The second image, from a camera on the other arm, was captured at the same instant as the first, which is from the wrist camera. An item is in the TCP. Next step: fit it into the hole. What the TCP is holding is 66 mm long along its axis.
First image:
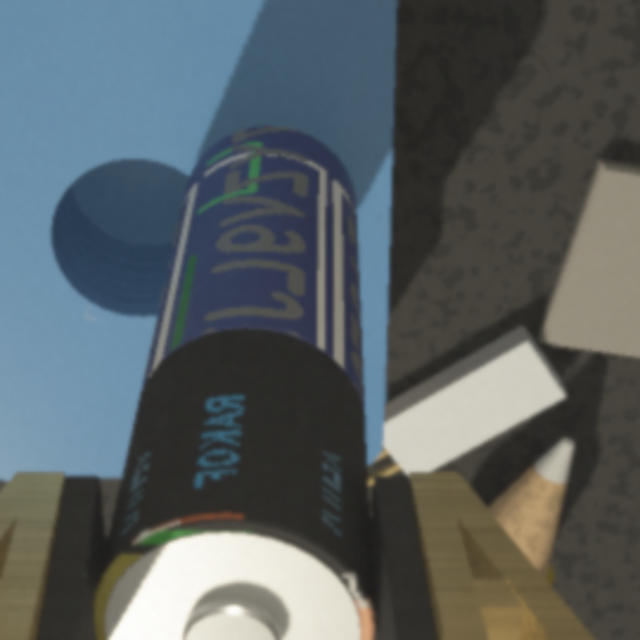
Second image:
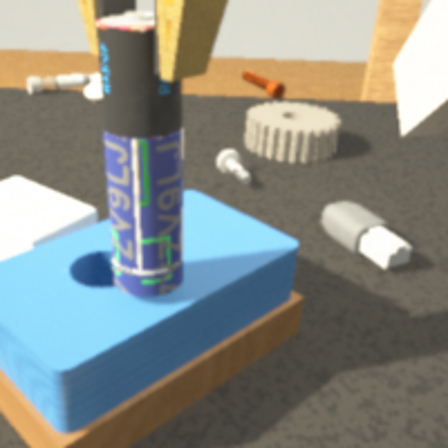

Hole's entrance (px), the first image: (137, 240)
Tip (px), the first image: (270, 208)
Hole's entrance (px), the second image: (103, 268)
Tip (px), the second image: (149, 279)
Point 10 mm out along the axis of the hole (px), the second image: (102, 237)
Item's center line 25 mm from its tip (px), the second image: (145, 191)
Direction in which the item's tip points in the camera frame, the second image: [0.01, 0.90, 0.44]
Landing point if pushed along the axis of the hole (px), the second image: (149, 286)
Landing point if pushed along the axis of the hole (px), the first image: (269, 199)
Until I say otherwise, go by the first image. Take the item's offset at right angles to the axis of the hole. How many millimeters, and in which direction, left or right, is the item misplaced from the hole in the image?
14.0 mm, right
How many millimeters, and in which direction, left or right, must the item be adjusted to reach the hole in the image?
14.0 mm, left
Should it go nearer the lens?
No
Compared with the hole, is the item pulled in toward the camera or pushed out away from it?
Pulled in
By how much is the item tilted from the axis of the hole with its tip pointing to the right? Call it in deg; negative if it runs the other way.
3
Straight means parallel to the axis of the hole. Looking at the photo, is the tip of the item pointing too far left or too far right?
It's pointing too far right.
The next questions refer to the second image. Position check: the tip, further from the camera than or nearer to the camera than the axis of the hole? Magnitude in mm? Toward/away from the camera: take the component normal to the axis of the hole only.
Nearer, 9.1 mm
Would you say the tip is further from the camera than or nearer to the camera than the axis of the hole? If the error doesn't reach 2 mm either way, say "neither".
Nearer
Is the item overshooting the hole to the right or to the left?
right
